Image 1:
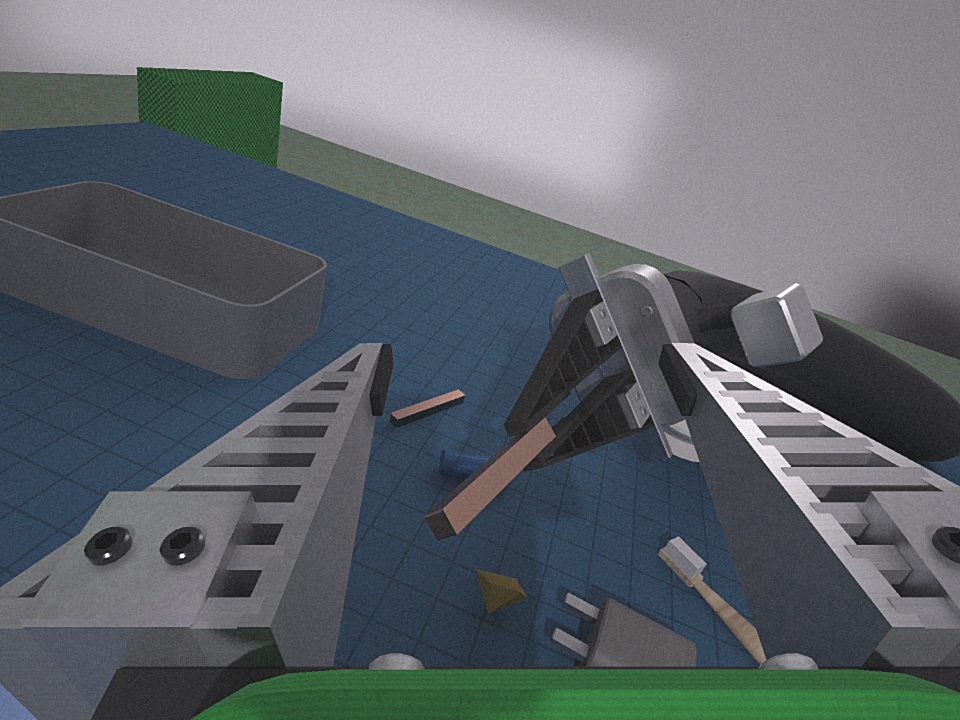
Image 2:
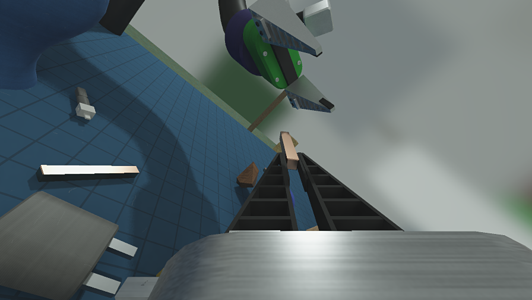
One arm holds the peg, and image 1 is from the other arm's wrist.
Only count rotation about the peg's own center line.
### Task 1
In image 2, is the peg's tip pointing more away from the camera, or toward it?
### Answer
away
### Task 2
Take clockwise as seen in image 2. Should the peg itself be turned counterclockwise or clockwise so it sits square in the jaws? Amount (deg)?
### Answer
7° counterclockwise
